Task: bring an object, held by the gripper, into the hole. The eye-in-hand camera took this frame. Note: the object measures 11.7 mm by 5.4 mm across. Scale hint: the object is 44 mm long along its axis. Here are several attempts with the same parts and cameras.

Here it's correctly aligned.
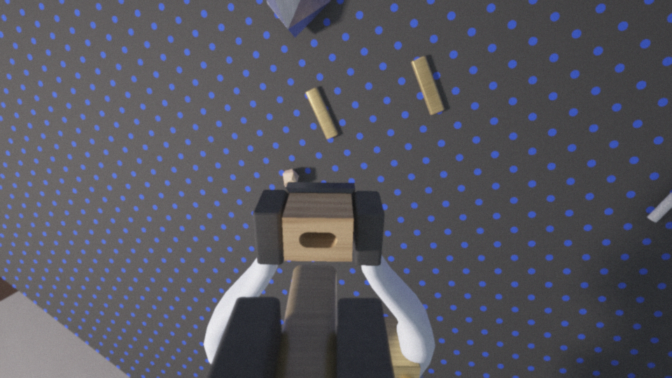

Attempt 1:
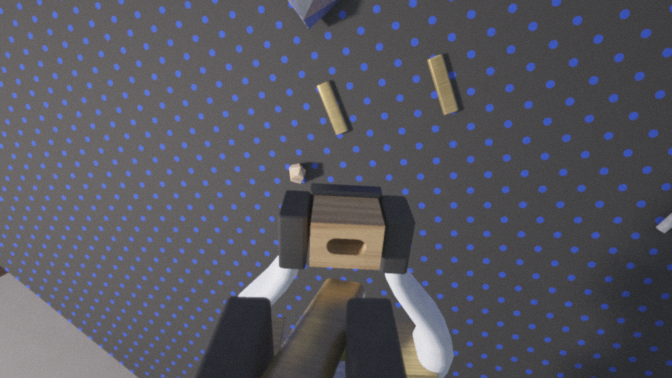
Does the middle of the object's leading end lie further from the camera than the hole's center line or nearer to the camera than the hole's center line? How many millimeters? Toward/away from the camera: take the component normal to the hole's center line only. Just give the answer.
4.6 mm further

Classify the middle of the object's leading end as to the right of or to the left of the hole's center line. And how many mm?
0.9 mm left

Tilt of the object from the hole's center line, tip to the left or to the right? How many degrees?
14° right

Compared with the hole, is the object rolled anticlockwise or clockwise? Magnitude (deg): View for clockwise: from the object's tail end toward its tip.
1° anticlockwise

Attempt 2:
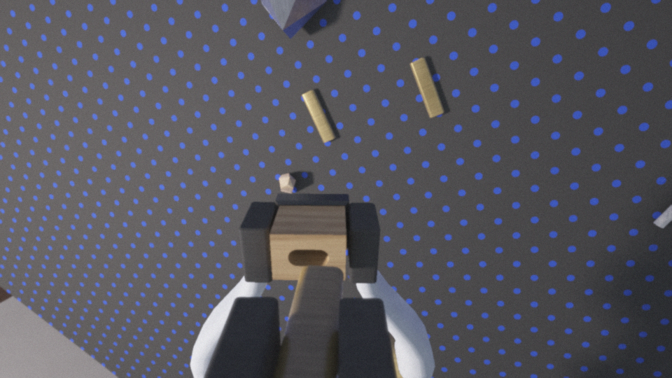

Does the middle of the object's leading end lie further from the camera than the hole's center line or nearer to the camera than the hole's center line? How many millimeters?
0.9 mm nearer

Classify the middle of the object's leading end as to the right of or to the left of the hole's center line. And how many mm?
4.2 mm right

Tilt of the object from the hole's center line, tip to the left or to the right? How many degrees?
3° right

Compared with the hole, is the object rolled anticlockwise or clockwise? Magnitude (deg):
0°

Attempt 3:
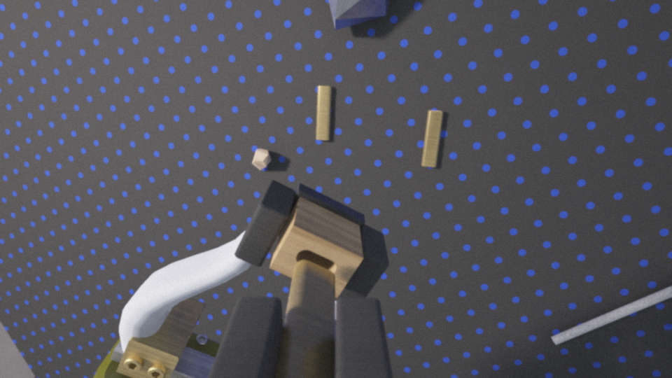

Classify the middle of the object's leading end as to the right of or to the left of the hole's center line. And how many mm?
0.1 mm left

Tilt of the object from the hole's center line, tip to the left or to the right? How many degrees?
0°

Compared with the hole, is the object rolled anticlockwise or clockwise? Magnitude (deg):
0°

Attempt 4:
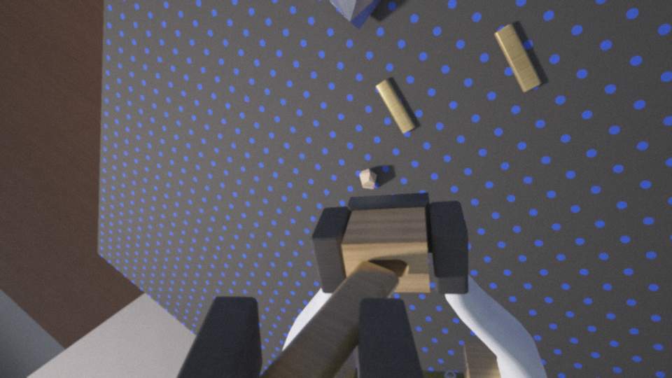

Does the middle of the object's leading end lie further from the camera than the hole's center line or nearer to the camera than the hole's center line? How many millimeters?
0.0 mm

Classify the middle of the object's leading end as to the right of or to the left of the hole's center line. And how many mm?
1.5 mm left

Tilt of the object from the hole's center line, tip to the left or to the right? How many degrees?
22° right

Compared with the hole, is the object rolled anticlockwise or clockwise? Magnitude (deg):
9° clockwise
